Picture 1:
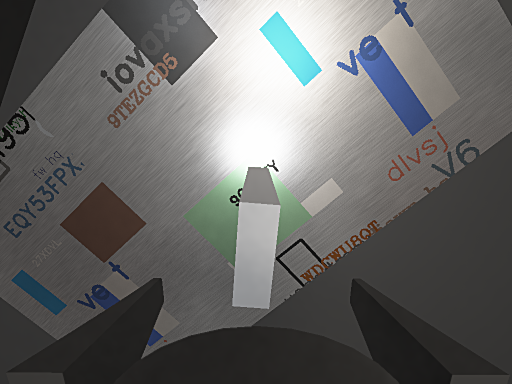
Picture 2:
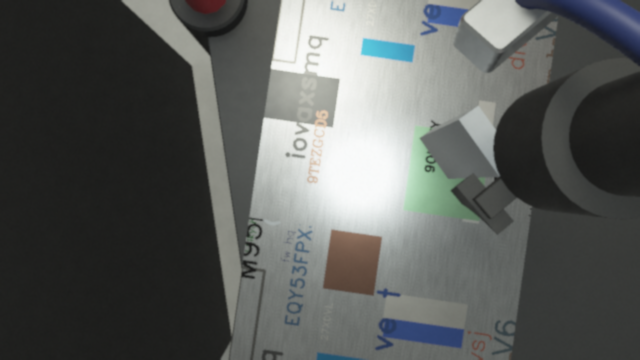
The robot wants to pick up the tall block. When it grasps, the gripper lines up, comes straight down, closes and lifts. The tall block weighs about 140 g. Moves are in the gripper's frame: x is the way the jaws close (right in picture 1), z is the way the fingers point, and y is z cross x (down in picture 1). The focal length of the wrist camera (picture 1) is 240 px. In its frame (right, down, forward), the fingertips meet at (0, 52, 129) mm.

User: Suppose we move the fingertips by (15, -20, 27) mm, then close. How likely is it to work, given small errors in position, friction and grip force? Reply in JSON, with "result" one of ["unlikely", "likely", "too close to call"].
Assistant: {"result": "too close to call"}

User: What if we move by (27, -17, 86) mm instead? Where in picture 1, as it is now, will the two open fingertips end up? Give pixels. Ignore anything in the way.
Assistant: (230, 209) and (346, 209)

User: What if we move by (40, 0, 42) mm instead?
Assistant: (241, 251) and (384, 252)

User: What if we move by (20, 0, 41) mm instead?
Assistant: (213, 252) and (357, 252)

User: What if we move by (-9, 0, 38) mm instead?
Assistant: (171, 254) and (317, 254)
